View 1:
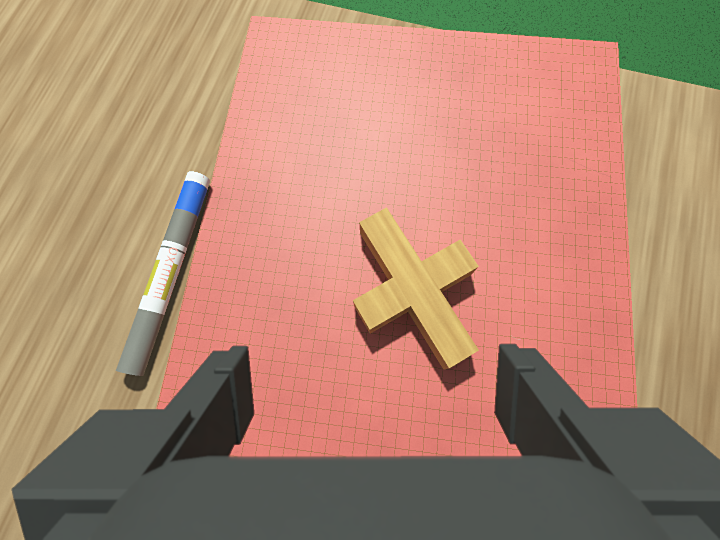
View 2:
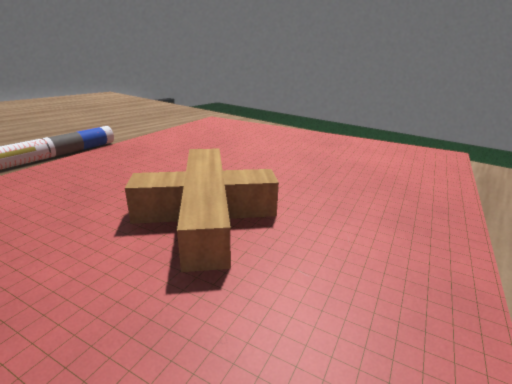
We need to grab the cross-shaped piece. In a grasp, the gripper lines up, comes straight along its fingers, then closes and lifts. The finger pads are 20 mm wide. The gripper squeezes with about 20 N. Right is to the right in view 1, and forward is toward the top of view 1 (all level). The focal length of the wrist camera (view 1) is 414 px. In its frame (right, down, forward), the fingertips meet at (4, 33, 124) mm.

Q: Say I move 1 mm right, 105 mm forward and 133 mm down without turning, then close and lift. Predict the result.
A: It's held firmly, and lifts cleanly.
